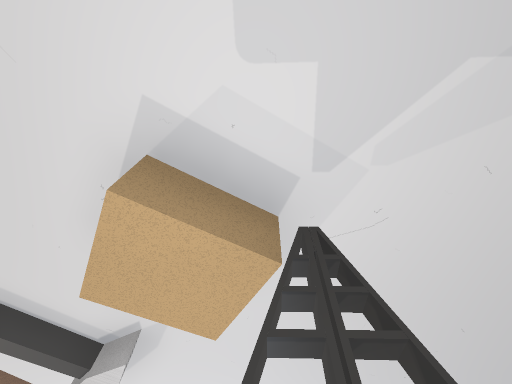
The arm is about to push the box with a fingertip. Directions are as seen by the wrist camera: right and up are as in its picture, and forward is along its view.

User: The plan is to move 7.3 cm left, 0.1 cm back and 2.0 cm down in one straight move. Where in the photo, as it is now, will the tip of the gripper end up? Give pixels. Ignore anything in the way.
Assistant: (161, 274)

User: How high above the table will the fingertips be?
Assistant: 4.7 cm

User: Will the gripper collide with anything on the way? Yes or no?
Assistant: Yes
